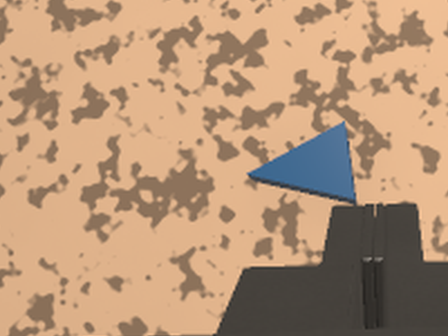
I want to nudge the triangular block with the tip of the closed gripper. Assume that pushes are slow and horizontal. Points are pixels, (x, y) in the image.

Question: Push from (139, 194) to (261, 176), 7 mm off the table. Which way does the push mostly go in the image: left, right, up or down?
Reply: right

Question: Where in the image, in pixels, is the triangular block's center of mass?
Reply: (317, 168)

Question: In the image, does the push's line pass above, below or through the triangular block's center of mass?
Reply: Through it

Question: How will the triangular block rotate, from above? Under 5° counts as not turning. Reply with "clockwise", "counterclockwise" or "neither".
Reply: neither
